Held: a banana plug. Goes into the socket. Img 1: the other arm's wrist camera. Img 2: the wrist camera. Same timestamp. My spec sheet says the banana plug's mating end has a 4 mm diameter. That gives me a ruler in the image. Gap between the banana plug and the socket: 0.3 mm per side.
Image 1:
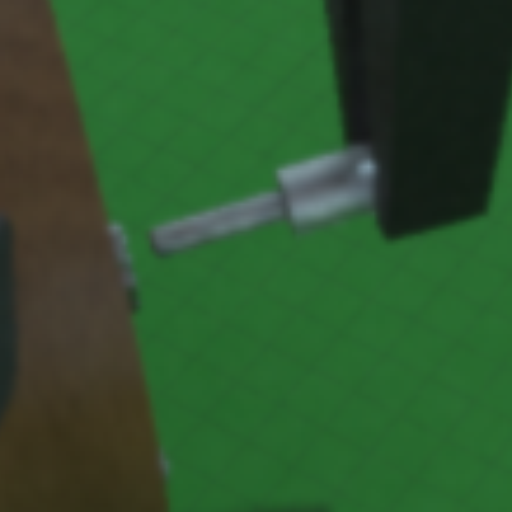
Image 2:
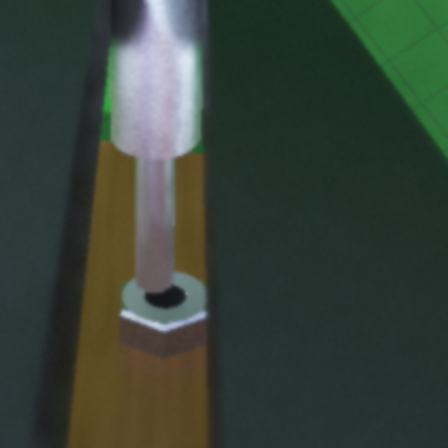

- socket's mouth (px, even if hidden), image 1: (130, 272)
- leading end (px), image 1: (151, 245)
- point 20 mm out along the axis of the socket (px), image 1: (280, 231)
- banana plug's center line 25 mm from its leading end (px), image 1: (336, 188)
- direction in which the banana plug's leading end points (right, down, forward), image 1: [-0.94, 0.28, -0.19]
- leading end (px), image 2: (154, 284)
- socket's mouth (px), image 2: (165, 296)
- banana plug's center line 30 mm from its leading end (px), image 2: (156, 26)
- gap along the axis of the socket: 3 mm
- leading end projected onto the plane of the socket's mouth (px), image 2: (154, 311)
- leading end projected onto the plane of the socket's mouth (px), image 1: (126, 252)

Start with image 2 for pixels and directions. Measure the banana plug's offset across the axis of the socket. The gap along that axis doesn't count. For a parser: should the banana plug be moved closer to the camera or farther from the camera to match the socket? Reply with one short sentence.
It should be moved farther from the camera.

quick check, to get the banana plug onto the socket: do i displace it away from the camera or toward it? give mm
away from the camera, 3 mm

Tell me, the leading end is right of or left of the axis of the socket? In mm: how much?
left, 1 mm

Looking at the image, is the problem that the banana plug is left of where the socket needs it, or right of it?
It's left of it.

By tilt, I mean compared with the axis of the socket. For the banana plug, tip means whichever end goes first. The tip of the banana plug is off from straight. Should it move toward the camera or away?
toward
